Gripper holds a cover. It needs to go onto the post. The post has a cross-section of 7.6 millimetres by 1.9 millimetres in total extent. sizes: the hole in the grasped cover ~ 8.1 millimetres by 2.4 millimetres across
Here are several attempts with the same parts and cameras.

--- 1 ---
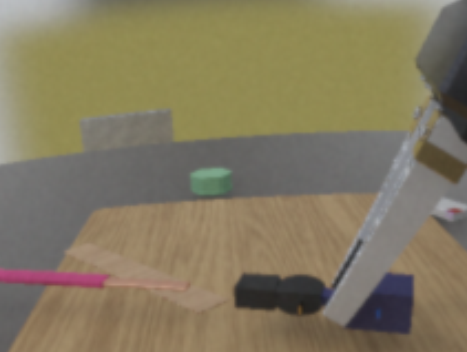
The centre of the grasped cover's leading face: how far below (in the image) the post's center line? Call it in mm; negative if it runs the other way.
0.0

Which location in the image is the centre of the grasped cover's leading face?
[238, 290]

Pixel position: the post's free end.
[187, 286]

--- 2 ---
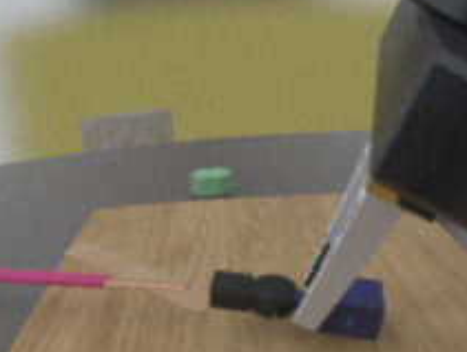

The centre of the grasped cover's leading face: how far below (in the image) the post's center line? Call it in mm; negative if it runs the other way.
0.1

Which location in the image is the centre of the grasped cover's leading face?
[211, 288]

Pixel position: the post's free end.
[187, 286]

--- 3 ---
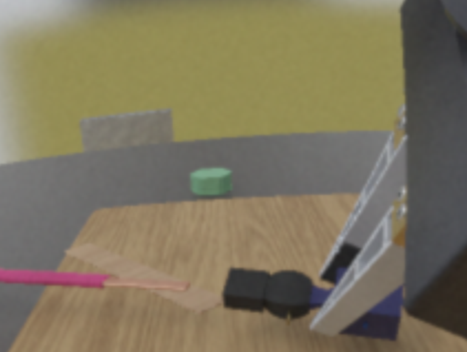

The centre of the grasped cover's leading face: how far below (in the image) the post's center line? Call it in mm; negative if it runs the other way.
-0.7

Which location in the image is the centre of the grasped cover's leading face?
[227, 287]

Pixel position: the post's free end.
[187, 286]

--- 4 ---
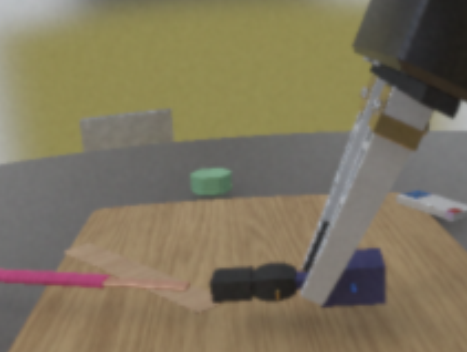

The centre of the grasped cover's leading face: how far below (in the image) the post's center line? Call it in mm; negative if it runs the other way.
-1.1

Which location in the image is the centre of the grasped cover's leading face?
[213, 285]

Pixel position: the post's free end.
[187, 286]

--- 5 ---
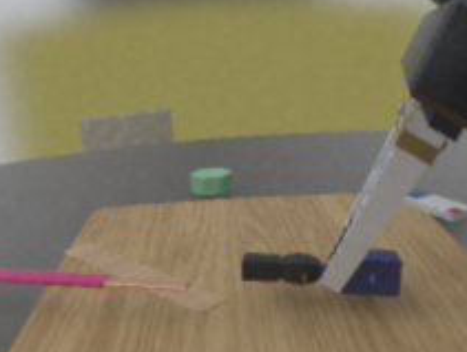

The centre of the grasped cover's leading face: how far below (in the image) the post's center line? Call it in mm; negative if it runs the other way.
-10.7

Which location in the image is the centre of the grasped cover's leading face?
[243, 266]

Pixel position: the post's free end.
[187, 286]

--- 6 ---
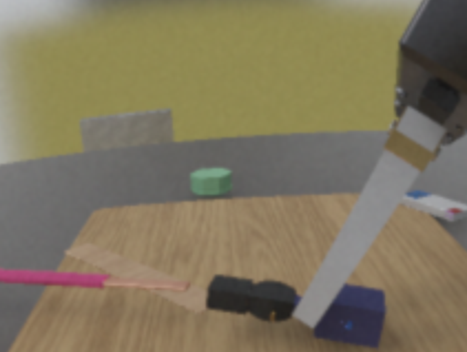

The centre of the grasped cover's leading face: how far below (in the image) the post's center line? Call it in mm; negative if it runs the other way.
1.3

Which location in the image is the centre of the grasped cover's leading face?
[210, 291]

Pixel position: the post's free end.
[187, 286]

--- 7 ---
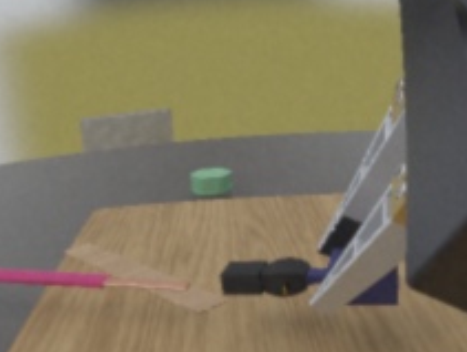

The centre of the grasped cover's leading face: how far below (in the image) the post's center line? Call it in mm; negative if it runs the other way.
-4.6

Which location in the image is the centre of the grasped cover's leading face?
[226, 278]

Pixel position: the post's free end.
[187, 286]
